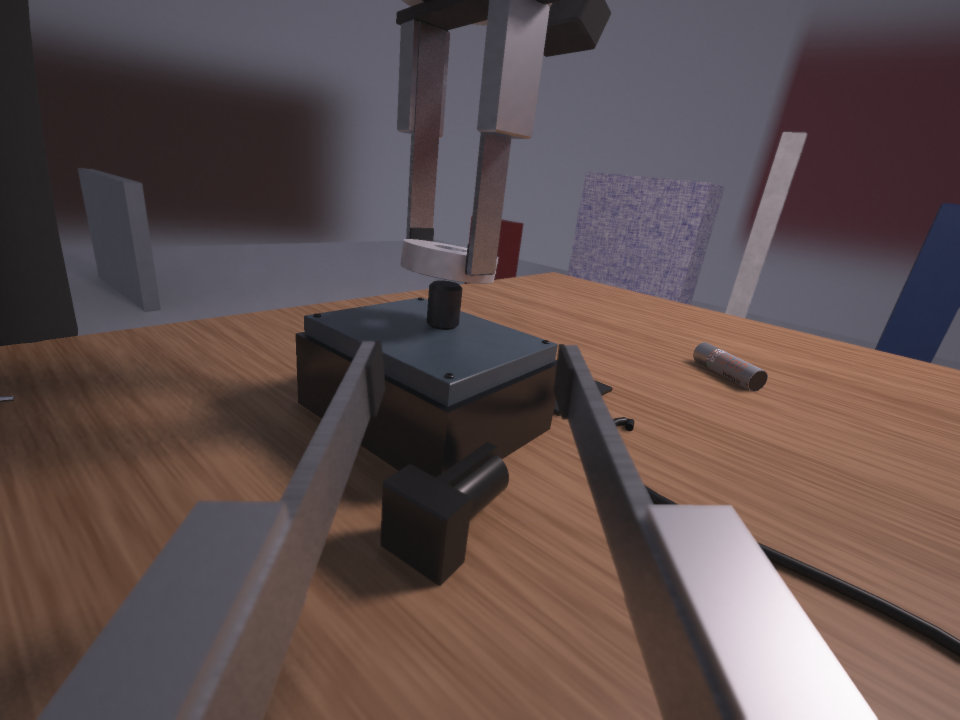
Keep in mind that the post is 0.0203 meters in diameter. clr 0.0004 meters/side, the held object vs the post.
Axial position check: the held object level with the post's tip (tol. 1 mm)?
no
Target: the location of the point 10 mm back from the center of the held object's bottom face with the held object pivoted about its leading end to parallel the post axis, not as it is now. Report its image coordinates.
[448, 256]
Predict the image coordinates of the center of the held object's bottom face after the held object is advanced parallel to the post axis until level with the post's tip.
[446, 284]
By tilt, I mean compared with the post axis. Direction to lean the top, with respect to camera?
Toward the camera.
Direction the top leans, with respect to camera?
Away from the camera.
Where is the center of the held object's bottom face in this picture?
[447, 272]
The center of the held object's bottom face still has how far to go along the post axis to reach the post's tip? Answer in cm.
0.68 cm
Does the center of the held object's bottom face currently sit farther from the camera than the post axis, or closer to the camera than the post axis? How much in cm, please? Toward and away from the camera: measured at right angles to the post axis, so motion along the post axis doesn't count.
Unclear from this view: probably between 0.80 cm closer and 0.40 cm farther. I'd look again from closer, or from another side.
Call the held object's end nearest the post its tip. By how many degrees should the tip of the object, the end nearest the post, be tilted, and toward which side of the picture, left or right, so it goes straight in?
4° to the right
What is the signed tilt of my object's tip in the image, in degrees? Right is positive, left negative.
-4°
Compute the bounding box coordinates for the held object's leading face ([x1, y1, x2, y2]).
[400, 262, 493, 284]
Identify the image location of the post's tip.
[446, 283]
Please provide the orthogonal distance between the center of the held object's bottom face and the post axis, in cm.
0.15
